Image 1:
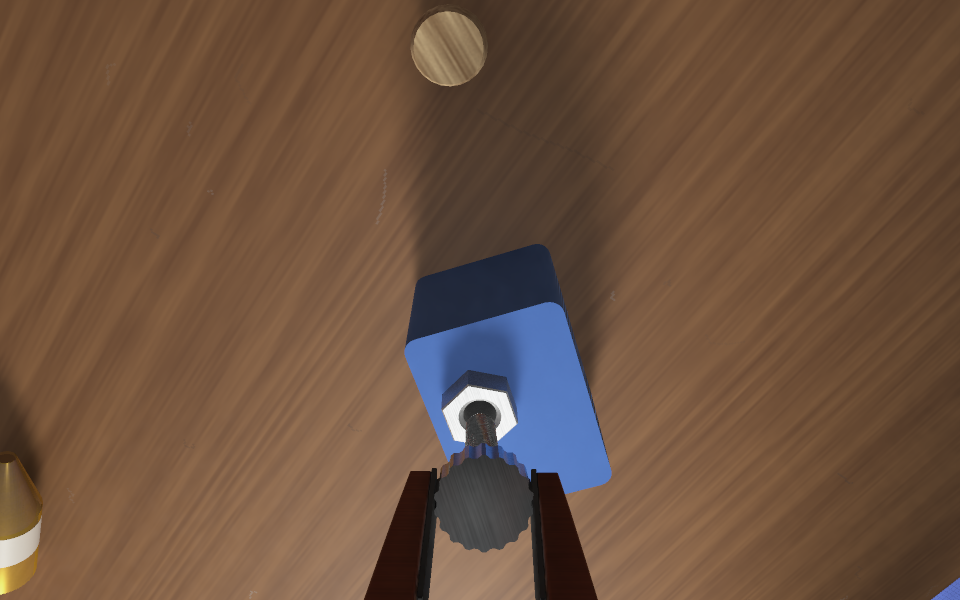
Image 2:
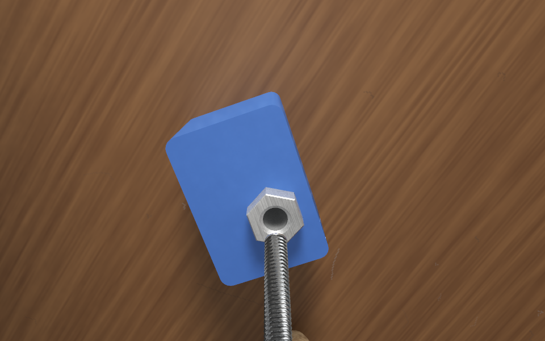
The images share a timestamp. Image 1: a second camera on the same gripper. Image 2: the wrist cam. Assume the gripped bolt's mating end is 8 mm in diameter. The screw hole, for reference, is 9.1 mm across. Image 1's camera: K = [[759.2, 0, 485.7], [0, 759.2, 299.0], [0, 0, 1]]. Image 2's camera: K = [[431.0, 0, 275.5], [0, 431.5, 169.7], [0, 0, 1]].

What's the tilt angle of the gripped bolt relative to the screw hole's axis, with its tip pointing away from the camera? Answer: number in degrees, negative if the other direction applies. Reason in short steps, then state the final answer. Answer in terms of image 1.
If it were straight, the gripped bolt would be seen about 35° from end-on
It's seen about 16° from end-on
Its tail end leans 35 - 16 = 19° toward the camera, so its tip points away from the camera
So: +19
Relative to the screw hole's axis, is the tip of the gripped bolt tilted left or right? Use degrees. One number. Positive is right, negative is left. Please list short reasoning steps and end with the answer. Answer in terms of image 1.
Tip at (480, 427)
50 mm back along its center line: (483, 497)
If it were straight, that would be at (482, 571)
The difference has a component of 2.2 px right
At about 5.06 px/mm, that's 2.2 / 5.06 = 0.4 mm
Its tail end leans asin(0.4 / 50) = 0° that way
So: 0
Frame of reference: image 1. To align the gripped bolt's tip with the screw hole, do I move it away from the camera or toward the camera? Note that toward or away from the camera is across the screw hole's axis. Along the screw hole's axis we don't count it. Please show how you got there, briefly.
Image 1: tip at (480, 427), screw hole at (479, 417)
Image 2: tip at (275, 240), screw hole at (275, 220)
Let g be the gap along the axis, d the offset away from image 1's camera, and s the offset to the right in image 1
s ≈ 0.1 mm
In image 1 it looks 2.7 mm out along the axis: 0.56 g + 0.83 d = 2.7
In image 2 it looks 6.8 mm out along the axis: 0.39 g - 0.92 d = 6.8
Solving: g = 9.7 mm, d = -3.3 mm
So: away
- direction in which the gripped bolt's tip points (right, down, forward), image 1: [-0.02, -0.11, 0.99]
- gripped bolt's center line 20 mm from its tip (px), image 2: (276, 287)
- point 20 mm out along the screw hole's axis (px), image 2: (276, 245)
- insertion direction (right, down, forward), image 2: [-0.02, -0.28, 0.96]
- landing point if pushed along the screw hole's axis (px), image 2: (275, 229)
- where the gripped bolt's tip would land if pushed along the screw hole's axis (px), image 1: (480, 406)
